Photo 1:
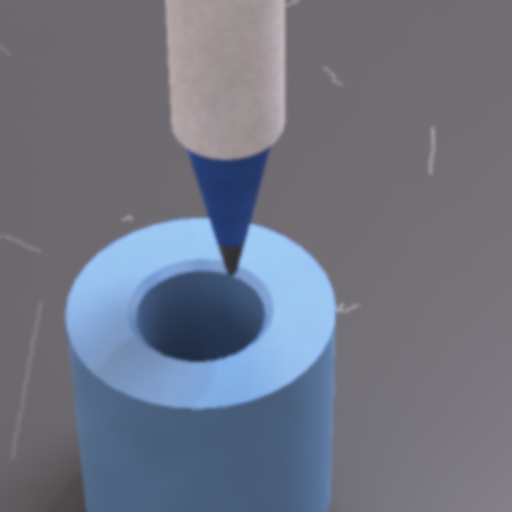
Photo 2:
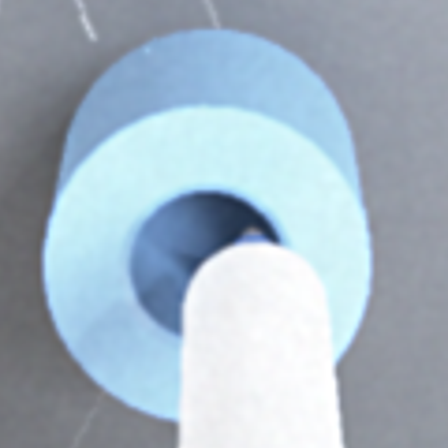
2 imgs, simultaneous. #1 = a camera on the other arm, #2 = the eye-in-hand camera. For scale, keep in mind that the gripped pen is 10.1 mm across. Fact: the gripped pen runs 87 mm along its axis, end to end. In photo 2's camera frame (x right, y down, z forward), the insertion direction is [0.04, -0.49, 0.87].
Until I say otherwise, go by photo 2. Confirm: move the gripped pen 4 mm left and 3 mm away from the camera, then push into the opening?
Yes. It's already straight, so go ahead.
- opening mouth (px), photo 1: (200, 309)
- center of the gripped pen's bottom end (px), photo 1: (231, 271)
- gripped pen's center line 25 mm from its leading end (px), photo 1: (226, 61)
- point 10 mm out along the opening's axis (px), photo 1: (197, 231)
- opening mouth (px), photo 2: (206, 269)
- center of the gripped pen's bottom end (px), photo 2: (252, 235)
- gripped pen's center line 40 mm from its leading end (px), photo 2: (259, 421)
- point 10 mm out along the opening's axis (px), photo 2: (206, 311)
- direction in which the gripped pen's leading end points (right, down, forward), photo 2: [0.04, -0.49, 0.87]
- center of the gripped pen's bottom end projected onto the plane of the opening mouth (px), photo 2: (252, 230)
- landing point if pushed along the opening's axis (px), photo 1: (232, 282)
